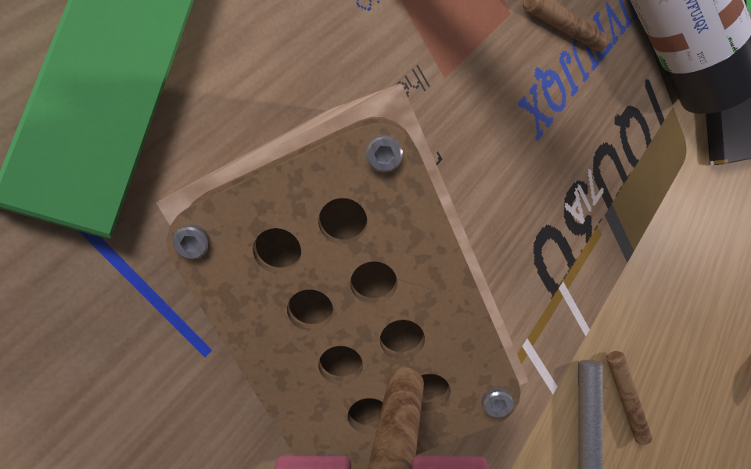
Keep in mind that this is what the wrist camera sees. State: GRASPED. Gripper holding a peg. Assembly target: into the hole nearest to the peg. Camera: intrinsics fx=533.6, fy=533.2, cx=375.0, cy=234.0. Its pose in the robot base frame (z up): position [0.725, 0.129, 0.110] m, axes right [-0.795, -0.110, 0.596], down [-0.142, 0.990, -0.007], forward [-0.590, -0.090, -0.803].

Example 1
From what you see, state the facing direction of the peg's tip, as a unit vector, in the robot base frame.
[-0.63, -0.41, -0.66]

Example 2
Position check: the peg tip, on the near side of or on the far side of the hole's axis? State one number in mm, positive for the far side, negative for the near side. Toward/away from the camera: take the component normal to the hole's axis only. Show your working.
Tip at [406, 380], hole at [402, 339]
Gap along the axis ≈ 7.6 mm
Pushed straight in, it lands at [403, 357]
Its miss has a component of 17.5 px to the far side
Scale that way ≈ 4.51 px/mm
Offset = 17.5 / 4.51 = 3.9 mm
Answer: 3.9

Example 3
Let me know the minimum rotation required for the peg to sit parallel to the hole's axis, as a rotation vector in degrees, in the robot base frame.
[3, -9, 3]

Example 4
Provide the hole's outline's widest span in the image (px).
45

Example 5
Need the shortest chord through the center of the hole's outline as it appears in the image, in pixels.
39

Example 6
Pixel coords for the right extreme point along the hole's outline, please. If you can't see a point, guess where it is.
[424, 337]

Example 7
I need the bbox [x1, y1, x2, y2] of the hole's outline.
[379, 319, 424, 359]

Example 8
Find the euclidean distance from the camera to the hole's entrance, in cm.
10.5 cm

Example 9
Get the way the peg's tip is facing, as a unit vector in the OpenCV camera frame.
[0.15, -0.31, 0.94]

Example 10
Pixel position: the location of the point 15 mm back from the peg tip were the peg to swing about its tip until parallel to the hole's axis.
[413, 436]

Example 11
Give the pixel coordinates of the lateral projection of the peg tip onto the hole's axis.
[405, 361]

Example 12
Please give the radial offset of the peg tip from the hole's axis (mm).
3.9
